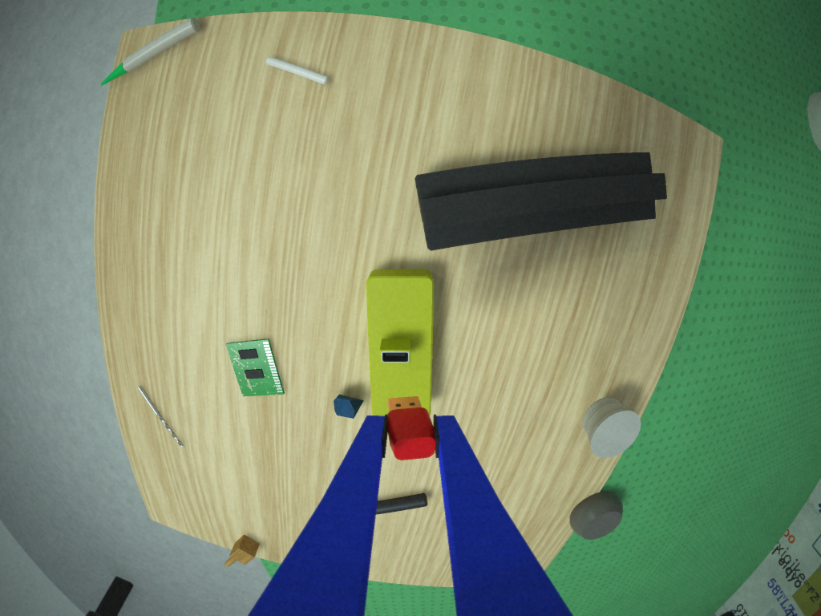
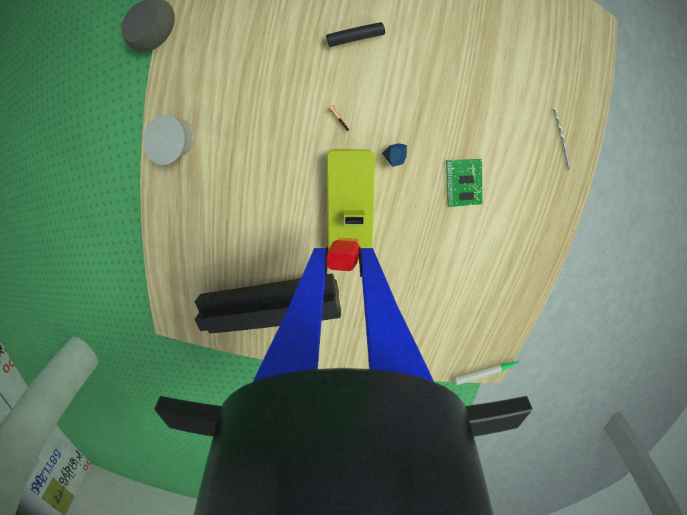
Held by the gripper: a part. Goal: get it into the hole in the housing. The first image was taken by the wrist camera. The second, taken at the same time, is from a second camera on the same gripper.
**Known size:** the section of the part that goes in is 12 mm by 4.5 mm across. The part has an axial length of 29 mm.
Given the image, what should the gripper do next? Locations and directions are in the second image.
Swing the part's back end 8° right, pivoting on its leading end. Shift the part 4.7 mm right. Then guide it straight in.
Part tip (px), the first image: [403, 401]
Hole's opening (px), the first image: [395, 357]
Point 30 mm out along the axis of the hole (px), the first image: [392, 387]
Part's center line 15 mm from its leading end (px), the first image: [408, 423]
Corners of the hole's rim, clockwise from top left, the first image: [382, 352], [407, 352], [407, 361], [382, 361]
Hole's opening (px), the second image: [354, 220]
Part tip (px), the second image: [348, 241]
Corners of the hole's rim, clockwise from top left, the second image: [345, 217], [363, 217], [363, 224], [345, 224]
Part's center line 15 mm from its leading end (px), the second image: [344, 251]
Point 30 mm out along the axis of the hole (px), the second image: [355, 235]
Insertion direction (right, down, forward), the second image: [0.00, -0.40, 0.91]
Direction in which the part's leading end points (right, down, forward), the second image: [0.15, -0.39, 0.91]
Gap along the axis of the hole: 41.0 mm
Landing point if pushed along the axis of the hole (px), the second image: [347, 220]
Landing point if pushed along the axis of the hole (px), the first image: [404, 356]
